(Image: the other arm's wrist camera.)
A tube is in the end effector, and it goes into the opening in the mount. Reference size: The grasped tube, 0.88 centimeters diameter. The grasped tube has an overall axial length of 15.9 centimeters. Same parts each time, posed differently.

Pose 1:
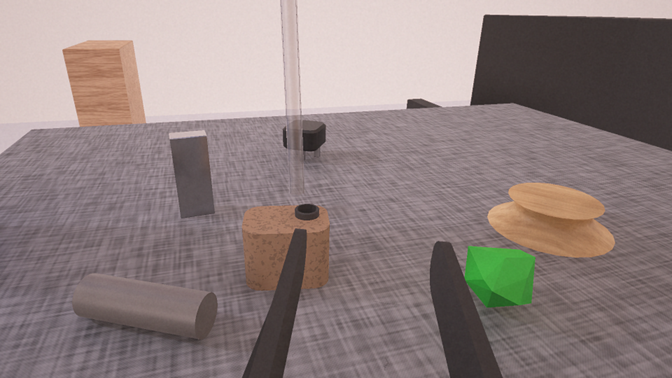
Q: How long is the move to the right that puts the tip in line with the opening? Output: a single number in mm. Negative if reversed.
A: +6

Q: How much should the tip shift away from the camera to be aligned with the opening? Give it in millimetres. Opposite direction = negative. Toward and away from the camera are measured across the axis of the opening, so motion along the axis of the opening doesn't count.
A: +4

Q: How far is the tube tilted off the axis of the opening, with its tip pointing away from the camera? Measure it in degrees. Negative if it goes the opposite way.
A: -7

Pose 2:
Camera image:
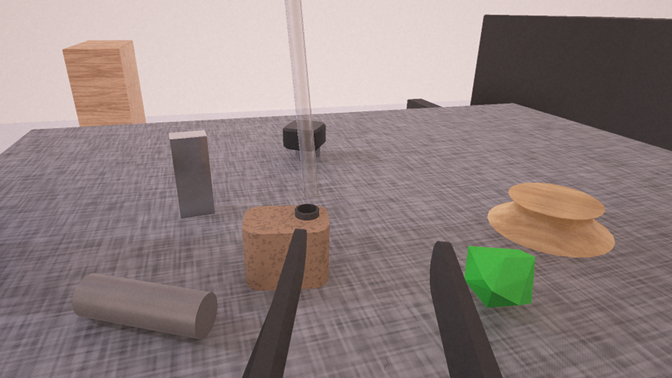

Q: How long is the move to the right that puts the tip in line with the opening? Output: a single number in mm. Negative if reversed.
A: -3

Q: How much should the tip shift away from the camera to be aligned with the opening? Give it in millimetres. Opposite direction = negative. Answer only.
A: 0

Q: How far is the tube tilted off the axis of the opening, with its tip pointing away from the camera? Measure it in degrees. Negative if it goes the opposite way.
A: -6
